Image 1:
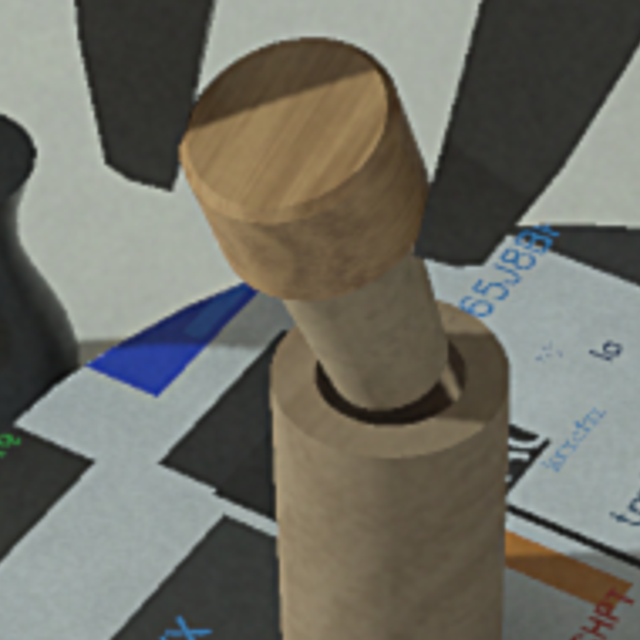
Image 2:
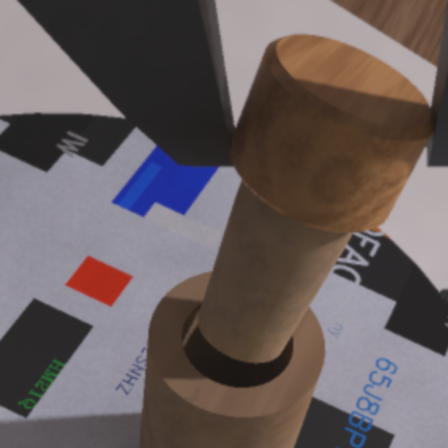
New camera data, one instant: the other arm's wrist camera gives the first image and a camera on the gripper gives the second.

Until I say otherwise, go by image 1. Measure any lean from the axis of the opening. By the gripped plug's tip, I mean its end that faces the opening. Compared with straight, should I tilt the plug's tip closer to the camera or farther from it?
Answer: Closer to the camera.

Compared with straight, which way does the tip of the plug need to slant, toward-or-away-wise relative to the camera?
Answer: Toward the camera

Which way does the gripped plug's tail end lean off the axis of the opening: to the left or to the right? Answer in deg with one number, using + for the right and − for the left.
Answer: -13.8

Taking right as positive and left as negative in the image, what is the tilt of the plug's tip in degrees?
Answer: 13.8°
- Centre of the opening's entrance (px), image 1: (390, 373)
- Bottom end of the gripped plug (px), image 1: (389, 358)
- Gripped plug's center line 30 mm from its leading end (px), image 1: (311, 179)
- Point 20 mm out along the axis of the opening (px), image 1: (389, 220)
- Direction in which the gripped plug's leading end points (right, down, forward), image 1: [0.25, 0.43, 0.87]
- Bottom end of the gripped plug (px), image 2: (241, 330)
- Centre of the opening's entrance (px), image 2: (238, 339)
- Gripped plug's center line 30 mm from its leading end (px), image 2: (325, 145)
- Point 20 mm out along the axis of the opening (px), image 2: (258, 246)
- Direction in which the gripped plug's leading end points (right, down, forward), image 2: [-0.39, 0.70, 0.60]
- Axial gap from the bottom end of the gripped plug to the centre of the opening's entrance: 2 mm
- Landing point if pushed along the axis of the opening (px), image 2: (239, 339)
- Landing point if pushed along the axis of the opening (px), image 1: (389, 373)
